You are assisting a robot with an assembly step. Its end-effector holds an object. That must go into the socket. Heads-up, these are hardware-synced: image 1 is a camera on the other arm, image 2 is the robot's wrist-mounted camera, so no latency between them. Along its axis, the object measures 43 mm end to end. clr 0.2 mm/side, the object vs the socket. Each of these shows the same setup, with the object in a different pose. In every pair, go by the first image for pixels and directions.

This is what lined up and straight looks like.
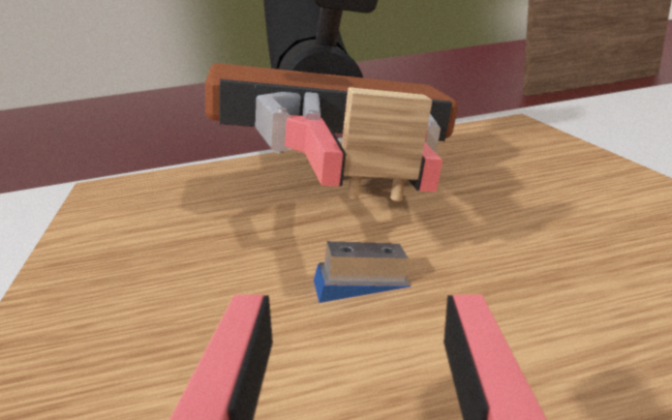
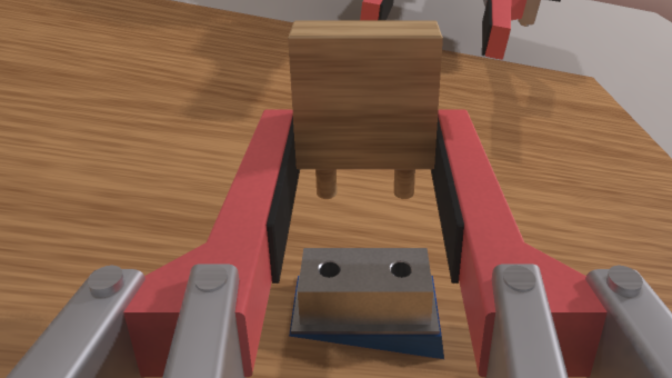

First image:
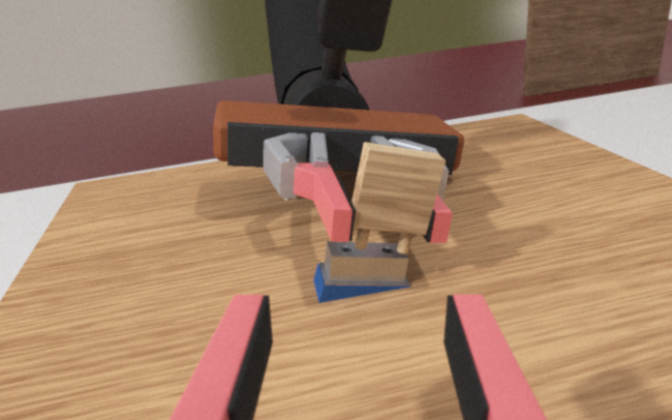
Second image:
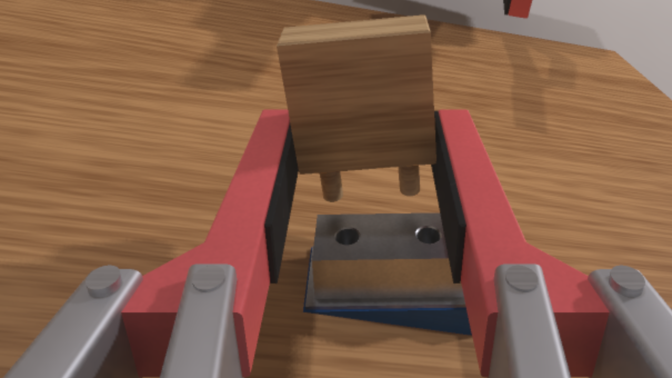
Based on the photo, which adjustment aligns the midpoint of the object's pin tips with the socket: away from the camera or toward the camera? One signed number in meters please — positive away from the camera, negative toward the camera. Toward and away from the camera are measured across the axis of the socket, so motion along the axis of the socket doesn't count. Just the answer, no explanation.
0.0079
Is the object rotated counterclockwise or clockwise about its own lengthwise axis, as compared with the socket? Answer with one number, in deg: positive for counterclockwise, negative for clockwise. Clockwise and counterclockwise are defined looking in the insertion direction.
0
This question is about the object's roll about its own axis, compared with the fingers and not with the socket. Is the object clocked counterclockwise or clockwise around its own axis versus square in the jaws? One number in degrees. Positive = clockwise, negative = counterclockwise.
0
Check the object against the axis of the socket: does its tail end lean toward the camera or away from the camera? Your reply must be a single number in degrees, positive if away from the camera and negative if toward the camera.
1
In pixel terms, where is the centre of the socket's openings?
(367,249)
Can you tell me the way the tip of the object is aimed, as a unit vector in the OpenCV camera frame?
[-0.20, 0.88, 0.42]
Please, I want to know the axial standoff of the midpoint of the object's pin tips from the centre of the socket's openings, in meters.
0.0045
